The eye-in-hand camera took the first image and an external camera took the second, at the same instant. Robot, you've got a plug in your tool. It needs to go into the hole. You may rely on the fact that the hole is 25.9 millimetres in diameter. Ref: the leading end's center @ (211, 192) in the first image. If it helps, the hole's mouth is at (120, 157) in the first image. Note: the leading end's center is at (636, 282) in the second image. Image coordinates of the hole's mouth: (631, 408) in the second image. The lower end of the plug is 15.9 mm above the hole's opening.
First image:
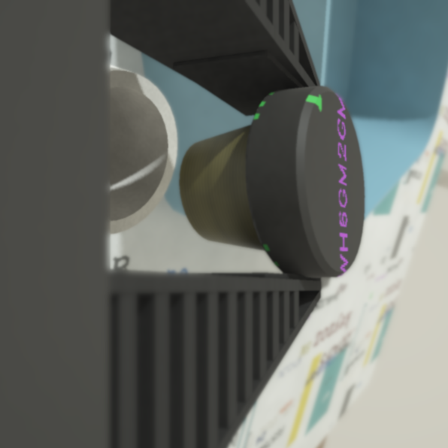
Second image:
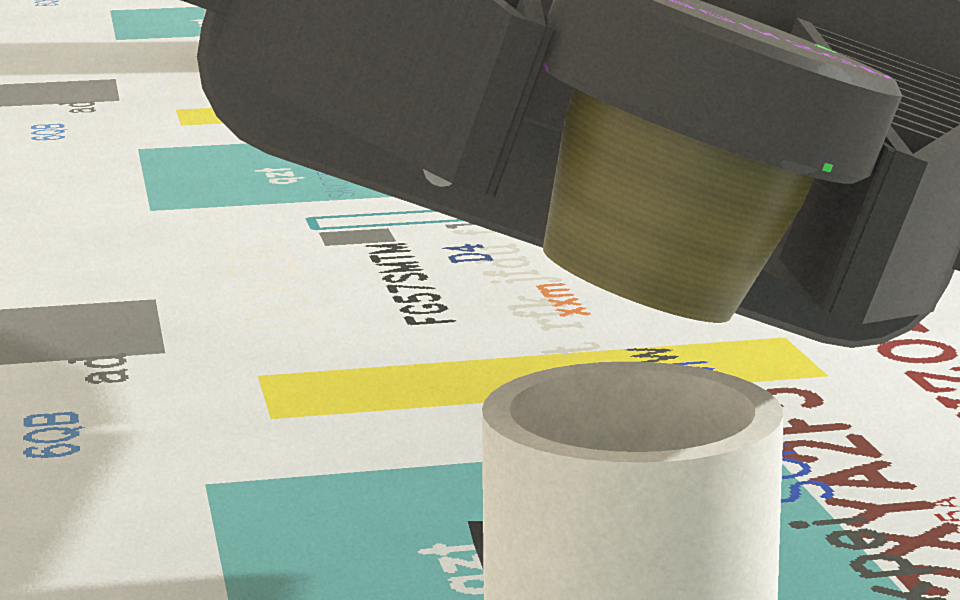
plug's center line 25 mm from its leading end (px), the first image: (327, 185)
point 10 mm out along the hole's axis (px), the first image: (163, 172)
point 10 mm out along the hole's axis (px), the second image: (632, 317)
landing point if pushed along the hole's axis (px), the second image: (635, 432)
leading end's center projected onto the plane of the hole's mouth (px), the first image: (146, 168)
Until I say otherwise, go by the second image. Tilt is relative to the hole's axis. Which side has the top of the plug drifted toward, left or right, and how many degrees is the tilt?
Right, 20°
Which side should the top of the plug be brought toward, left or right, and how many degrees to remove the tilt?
Left, 20°
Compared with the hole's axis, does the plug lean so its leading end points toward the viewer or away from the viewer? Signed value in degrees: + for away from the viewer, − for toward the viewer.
-5
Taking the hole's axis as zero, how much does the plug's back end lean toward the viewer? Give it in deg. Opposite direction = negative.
-5
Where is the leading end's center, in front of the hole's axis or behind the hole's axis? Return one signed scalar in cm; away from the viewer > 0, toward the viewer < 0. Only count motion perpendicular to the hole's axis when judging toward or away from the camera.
-0.7
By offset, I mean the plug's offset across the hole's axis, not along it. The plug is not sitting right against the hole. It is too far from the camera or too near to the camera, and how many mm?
Too near to the camera, by 7 mm.
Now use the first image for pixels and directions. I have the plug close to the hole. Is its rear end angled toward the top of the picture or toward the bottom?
Top
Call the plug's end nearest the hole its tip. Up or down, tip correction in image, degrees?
Up 20°
